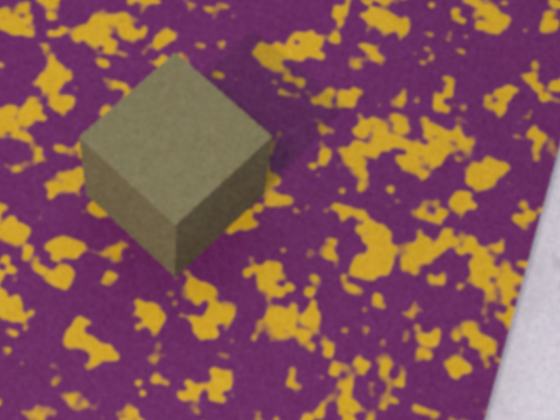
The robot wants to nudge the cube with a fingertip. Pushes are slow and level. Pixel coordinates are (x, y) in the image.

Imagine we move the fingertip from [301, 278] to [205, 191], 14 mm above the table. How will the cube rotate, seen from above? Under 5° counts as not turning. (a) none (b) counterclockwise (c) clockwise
a
